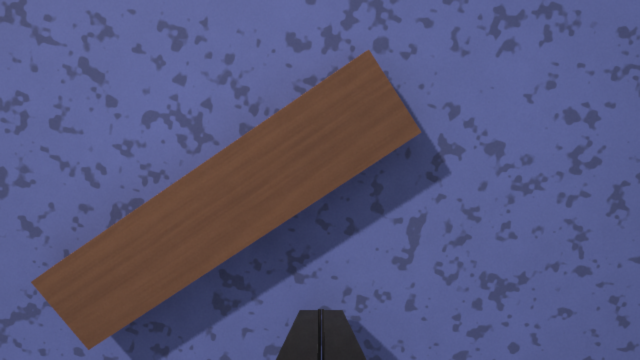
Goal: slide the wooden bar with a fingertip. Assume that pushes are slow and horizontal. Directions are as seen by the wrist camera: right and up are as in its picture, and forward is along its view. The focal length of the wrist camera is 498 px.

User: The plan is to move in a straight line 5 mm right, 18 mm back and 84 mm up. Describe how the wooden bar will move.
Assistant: It slides, and turns counterclockwise by about 25° (seen from above).

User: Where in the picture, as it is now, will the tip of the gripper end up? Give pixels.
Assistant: [336, 77]
